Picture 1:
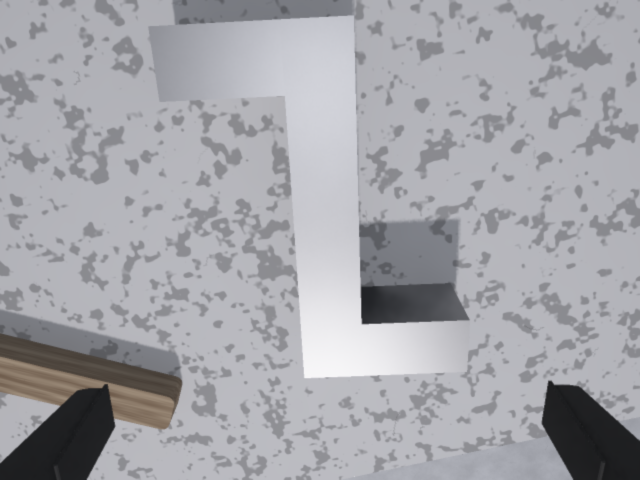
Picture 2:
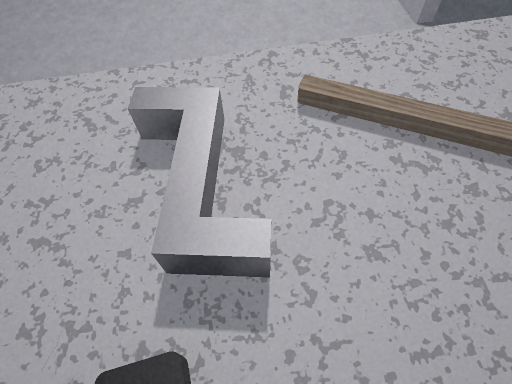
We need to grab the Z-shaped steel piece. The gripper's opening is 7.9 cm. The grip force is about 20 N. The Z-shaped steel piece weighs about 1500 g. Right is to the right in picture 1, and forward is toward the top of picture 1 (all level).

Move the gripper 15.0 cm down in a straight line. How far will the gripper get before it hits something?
About 14.3 cm
